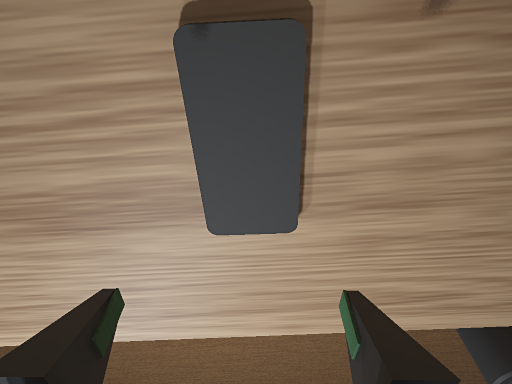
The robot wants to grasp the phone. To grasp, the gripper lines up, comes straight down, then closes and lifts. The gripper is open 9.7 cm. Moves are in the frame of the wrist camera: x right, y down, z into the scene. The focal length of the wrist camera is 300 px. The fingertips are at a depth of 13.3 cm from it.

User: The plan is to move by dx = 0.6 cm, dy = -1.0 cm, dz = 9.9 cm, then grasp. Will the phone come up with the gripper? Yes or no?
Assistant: No

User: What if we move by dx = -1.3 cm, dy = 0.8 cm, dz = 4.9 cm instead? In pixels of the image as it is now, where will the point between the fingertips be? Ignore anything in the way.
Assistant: (217, 280)

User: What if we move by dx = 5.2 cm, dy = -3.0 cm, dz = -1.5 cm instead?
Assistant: (360, 233)
